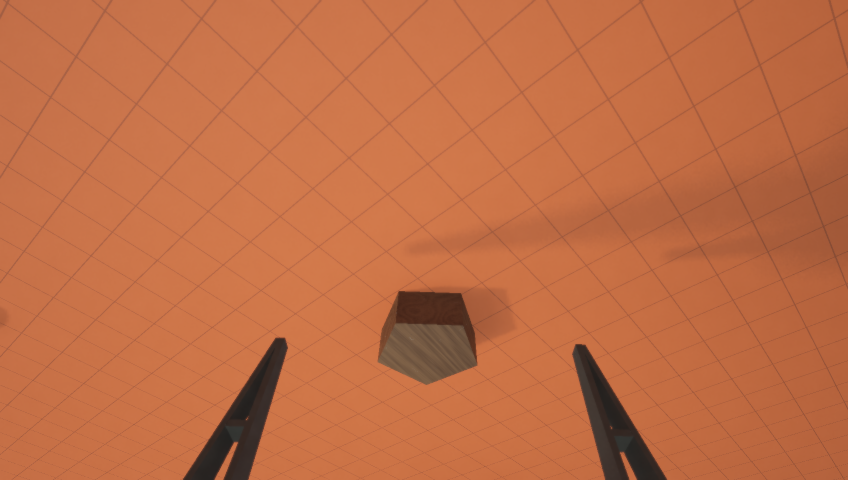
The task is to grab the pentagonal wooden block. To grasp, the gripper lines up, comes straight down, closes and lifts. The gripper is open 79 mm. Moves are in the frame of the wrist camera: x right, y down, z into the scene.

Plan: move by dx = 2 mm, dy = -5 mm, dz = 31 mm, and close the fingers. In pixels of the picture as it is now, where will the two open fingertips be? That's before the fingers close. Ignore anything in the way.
(319, 307) and (547, 312)

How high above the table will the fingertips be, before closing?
6 mm

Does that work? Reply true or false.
true
